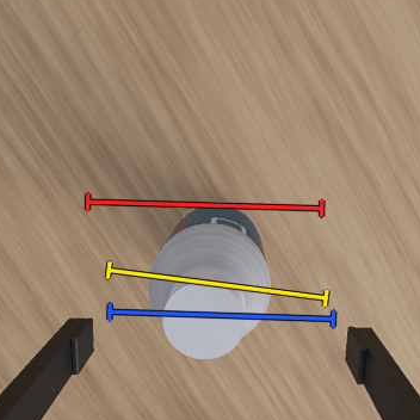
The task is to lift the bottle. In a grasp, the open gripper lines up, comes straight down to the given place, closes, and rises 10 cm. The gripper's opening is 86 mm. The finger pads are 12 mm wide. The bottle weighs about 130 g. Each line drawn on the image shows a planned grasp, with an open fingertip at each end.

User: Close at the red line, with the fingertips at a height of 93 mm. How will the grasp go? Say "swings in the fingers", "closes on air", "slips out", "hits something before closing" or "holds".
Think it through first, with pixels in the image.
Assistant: Open fingertips: [87, 201] and [321, 208]
Way in: clear.
Between the pads: nothing. They close 14 mm to the side of it.
Answer: closes on air
